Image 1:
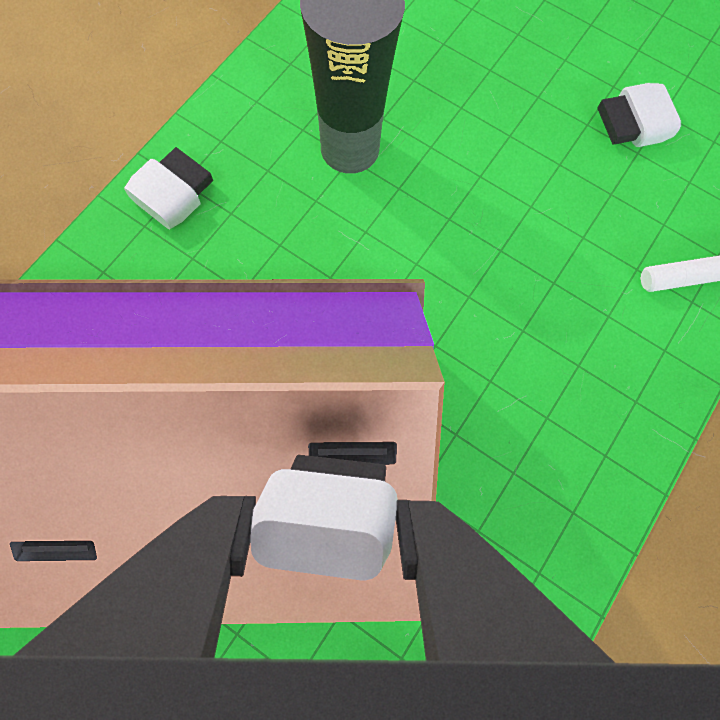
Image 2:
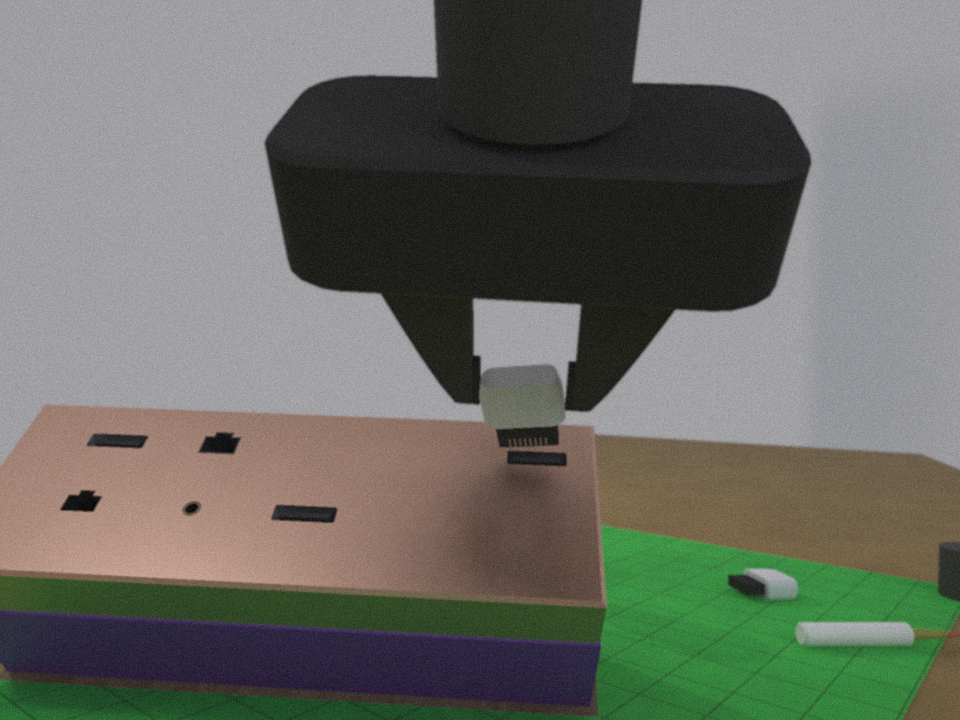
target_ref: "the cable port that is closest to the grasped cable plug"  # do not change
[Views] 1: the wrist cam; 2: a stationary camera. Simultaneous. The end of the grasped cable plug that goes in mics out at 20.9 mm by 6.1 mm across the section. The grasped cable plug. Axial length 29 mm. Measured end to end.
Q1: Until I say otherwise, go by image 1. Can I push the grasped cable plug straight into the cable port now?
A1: Not yet. Tilt the grasped cable plug's rear end 9° right and 4° farther from the camera, pivoting on its leading end. Roll it 2° counterclockwise, as seen from its rear end. Move the grasped cable plug 3 mm right and 1 mm farther from the camera. Then push it straight in.
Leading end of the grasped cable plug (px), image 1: (340, 470)
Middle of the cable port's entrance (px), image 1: (352, 453)
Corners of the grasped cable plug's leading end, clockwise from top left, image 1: (296, 453), (386, 464), (384, 487), (295, 476)
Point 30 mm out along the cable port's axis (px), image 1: (355, 538)
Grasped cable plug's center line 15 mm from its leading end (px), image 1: (329, 507)
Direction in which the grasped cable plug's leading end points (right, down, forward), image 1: [0.13, -0.35, 0.93]
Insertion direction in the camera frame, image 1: [-0.03, -0.42, 0.91]
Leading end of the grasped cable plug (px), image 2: (529, 441)
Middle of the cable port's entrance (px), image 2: (536, 458)
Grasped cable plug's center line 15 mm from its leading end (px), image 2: (523, 408)
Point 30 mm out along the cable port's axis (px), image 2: (540, 397)
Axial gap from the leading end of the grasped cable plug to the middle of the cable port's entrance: 8 mm
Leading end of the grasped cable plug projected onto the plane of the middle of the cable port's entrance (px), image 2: (528, 456)
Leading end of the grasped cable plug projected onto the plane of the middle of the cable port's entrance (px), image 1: (340, 451)

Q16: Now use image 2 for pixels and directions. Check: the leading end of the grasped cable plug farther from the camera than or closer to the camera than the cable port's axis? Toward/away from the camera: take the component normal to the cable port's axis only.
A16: Farther

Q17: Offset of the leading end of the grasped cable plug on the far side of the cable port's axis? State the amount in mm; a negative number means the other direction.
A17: 1
